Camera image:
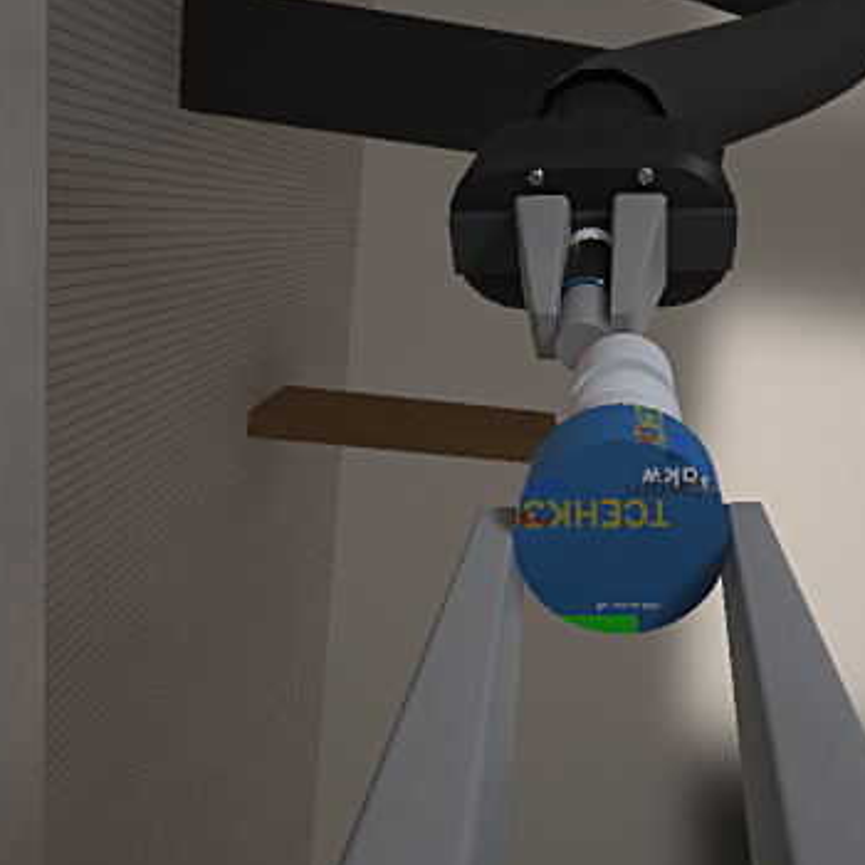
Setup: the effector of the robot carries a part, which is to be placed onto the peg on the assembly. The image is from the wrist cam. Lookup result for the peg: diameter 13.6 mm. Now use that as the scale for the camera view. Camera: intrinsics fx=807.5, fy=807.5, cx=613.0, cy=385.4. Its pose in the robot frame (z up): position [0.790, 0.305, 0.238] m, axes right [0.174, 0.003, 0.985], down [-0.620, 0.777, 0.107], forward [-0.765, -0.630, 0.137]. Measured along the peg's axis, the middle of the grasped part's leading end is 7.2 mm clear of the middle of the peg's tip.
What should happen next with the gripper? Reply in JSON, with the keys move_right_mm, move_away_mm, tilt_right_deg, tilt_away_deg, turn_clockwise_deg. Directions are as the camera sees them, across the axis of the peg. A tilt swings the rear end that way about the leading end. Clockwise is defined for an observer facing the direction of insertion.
{"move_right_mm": -10.1, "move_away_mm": -4.3, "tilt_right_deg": 1, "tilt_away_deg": 12, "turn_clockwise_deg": 0}

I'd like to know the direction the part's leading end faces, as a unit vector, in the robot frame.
[-0.54, -0.84, 0.11]

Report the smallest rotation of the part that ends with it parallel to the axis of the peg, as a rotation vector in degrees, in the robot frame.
[3, 0, 11]

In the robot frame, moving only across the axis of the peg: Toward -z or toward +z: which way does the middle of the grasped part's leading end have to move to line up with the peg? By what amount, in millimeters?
-z, 10.5 mm

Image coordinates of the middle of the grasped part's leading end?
(623, 380)

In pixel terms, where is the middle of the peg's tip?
(583, 348)

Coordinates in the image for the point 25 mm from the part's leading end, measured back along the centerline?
(623, 416)

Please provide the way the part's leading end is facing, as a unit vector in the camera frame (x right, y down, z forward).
[0.02, -0.31, 0.95]

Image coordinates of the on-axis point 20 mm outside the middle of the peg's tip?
(579, 389)

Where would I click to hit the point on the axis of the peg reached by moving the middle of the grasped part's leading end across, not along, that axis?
(581, 362)

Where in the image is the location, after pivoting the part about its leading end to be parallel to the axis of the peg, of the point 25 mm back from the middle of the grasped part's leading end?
(624, 437)

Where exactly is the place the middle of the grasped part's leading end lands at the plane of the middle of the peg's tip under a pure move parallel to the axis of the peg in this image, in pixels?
(623, 365)
